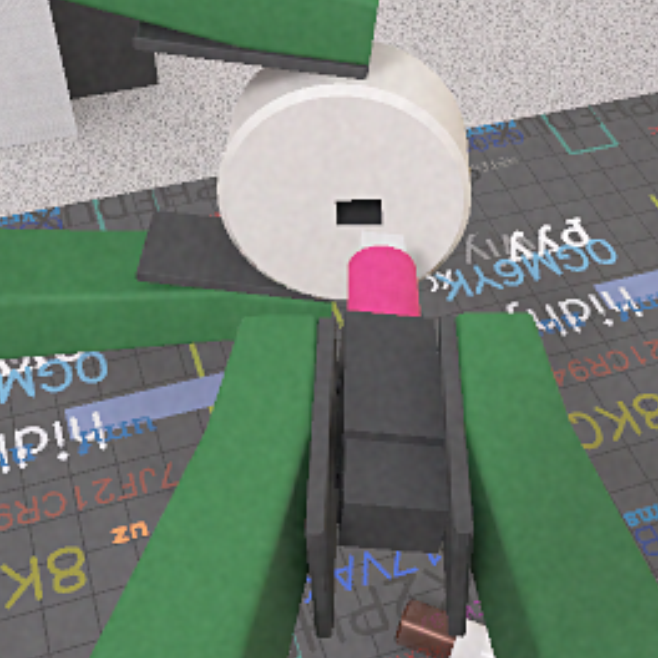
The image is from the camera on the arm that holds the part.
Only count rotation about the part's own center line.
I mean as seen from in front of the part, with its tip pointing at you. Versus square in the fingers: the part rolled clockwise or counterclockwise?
Counterclockwise
